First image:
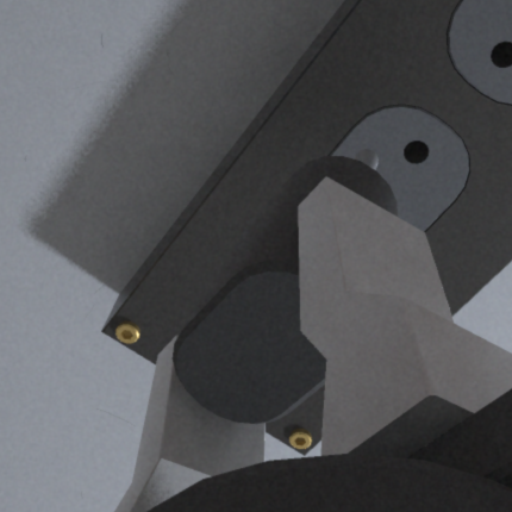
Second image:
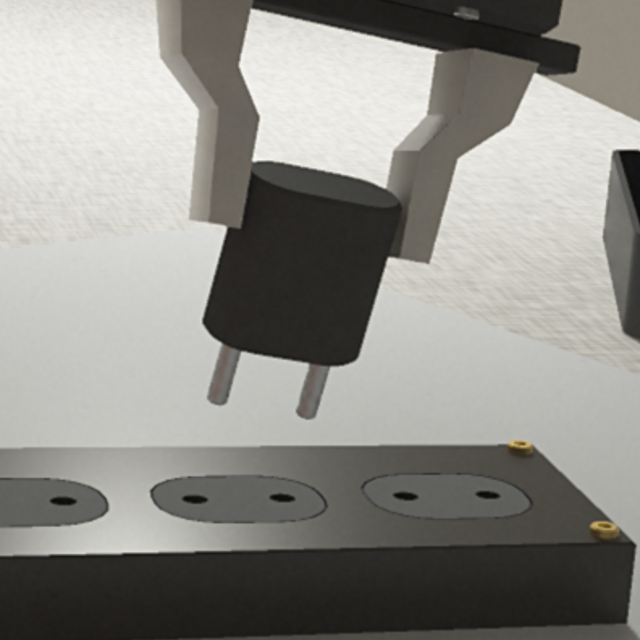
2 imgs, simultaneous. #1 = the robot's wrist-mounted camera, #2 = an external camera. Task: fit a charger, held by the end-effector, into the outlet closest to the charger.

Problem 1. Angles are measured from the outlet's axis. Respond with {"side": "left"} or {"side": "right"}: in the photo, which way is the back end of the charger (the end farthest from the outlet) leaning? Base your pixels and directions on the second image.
{"side": "right"}
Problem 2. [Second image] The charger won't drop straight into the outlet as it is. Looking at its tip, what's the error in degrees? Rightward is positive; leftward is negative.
-11°
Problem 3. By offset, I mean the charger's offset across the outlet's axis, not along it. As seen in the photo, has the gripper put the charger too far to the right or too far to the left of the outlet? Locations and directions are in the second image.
It has put it too far to the right.
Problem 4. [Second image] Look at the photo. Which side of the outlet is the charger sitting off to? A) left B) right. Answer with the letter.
B
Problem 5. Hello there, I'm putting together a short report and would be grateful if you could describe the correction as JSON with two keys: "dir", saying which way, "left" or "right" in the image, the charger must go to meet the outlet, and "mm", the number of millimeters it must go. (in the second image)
{"dir": "left", "mm": 3}
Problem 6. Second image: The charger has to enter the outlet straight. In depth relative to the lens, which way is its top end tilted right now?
Toward the lens
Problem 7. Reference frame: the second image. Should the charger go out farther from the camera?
Yes
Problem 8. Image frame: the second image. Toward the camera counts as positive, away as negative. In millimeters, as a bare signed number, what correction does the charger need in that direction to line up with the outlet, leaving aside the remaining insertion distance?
-15
